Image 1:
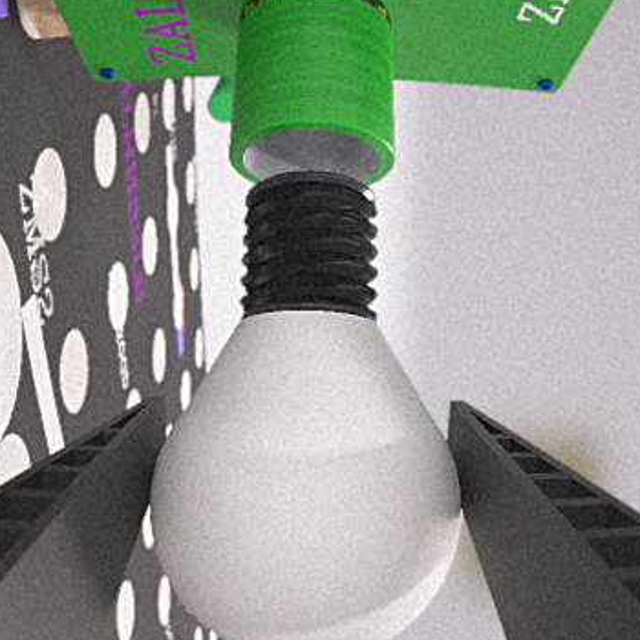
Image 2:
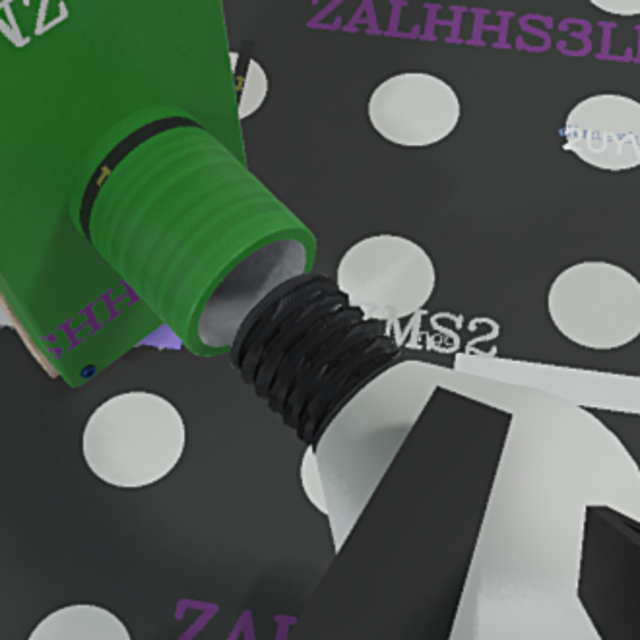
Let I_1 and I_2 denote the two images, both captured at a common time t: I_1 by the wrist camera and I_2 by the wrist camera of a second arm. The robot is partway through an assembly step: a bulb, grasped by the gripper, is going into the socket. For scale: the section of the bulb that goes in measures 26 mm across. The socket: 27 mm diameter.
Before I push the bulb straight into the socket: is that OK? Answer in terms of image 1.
Yes. It's lined up and straight, so guide it straight in.
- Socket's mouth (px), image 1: (311, 162)
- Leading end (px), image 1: (311, 196)
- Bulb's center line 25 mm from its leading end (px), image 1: (308, 322)
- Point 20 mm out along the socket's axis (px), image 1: (309, 258)
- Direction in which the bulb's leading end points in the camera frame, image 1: [0.01, -0.99, 0.17]
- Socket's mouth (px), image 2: (253, 294)
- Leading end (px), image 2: (278, 320)
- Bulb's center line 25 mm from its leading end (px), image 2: (364, 409)
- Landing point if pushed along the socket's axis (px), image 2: (253, 294)
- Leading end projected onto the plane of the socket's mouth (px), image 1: (311, 162)
